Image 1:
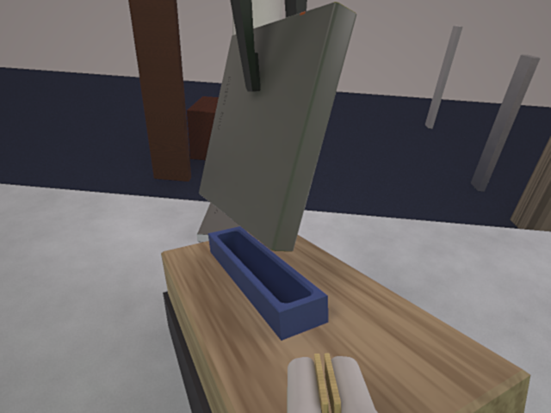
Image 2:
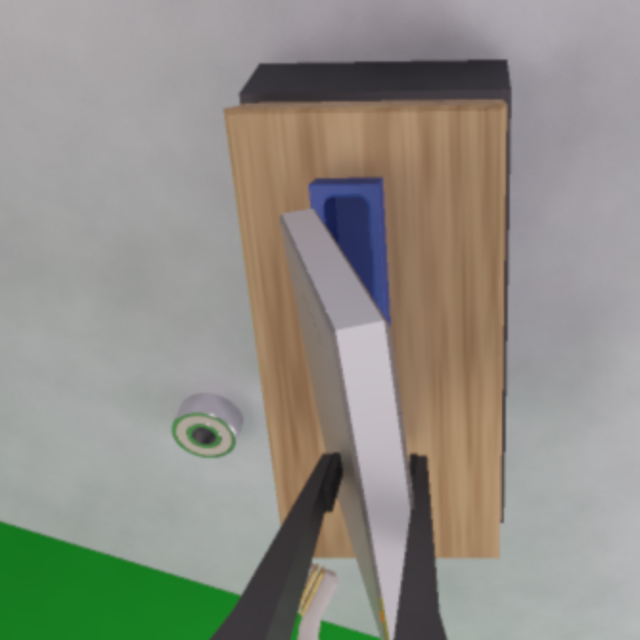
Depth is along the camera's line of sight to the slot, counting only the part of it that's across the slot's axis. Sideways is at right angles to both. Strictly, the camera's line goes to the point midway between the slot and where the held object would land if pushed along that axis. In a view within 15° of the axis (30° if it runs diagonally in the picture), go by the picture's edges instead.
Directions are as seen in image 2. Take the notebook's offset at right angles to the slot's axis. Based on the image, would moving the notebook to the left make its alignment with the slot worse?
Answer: Yes

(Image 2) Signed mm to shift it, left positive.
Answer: -6 mm

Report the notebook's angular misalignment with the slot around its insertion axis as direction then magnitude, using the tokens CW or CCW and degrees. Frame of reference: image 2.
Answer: CCW 4.5

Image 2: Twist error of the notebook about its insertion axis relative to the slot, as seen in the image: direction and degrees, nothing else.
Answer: counterclockwise 4.5°

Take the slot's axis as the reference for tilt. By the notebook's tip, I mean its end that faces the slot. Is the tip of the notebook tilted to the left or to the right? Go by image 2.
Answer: The tip is tilted to the left.

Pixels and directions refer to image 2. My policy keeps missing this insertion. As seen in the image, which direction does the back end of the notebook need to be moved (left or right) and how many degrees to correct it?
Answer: Left, 17.9 degrees

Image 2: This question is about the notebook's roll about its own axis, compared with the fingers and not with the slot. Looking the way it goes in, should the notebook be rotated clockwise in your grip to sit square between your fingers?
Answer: Yes
